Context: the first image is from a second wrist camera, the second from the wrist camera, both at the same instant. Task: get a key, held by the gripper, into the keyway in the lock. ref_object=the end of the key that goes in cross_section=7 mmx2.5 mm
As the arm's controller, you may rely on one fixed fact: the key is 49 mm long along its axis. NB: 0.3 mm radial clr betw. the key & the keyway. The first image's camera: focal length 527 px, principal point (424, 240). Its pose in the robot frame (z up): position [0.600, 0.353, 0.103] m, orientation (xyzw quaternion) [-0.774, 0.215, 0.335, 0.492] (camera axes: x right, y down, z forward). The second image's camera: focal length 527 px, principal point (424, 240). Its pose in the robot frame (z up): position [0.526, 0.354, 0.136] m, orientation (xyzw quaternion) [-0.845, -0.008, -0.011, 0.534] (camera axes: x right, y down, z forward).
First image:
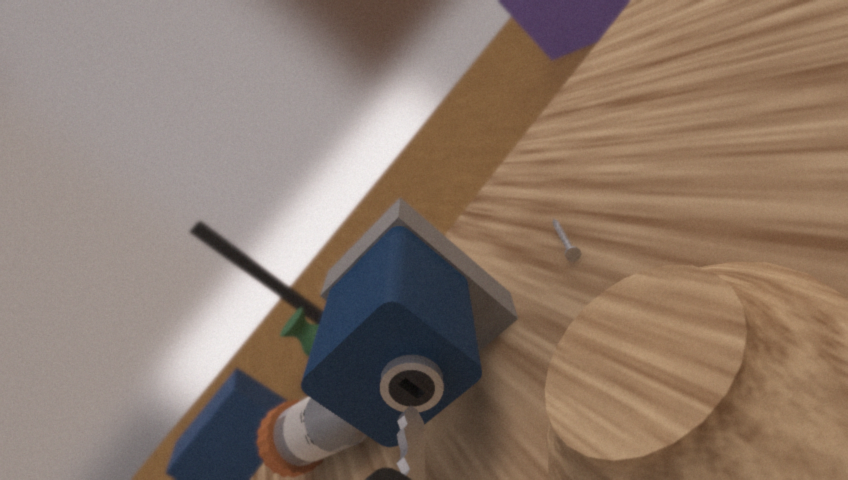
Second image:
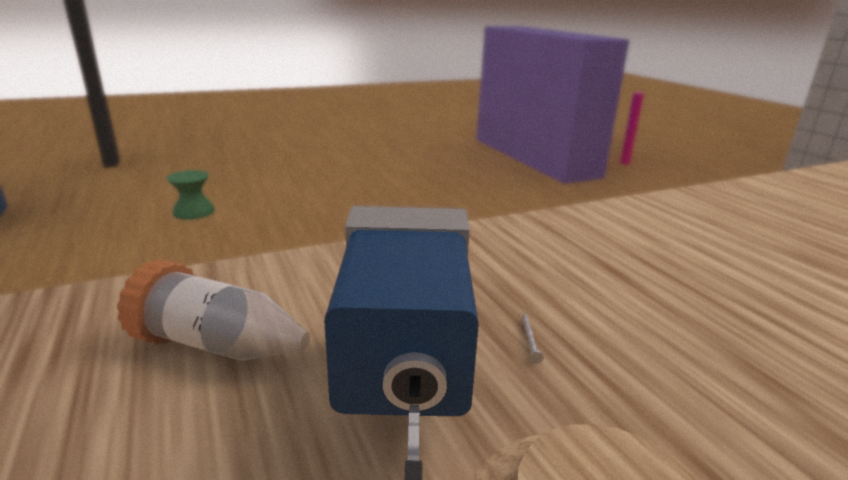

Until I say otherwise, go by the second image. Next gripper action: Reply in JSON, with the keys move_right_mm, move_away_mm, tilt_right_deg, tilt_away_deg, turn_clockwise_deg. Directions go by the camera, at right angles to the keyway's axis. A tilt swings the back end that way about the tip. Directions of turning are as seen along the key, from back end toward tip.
{"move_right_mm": 0.0, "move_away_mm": 0.2, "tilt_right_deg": 0, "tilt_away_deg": -1, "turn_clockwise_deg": 0}
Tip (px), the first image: (410, 410)
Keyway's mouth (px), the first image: (411, 388)
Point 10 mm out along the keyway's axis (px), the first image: (411, 414)
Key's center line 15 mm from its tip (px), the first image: (410, 455)
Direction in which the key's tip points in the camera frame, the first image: [-0.02, -0.43, 0.90]
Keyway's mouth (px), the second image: (414, 386)
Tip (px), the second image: (414, 407)
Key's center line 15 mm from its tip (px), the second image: (413, 454)
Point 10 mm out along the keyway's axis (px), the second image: (414, 412)
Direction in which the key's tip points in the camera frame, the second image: [0.00, -0.44, 0.90]
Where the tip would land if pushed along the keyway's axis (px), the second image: (414, 385)
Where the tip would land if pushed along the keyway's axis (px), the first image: (411, 388)
